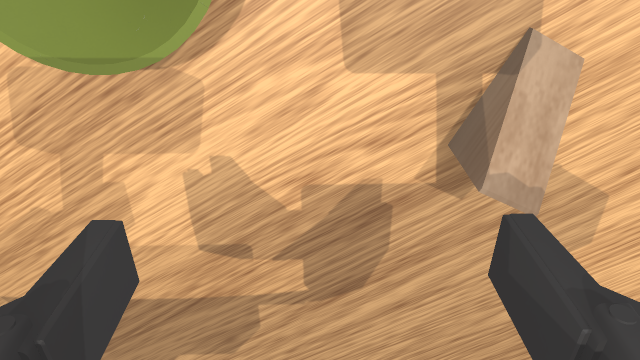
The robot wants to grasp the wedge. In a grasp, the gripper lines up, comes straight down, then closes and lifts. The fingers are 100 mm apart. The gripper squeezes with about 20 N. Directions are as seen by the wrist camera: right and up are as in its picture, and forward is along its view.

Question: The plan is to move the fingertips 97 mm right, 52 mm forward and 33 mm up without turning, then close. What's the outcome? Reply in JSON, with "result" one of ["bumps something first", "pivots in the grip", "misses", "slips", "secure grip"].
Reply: {"result": "secure grip"}
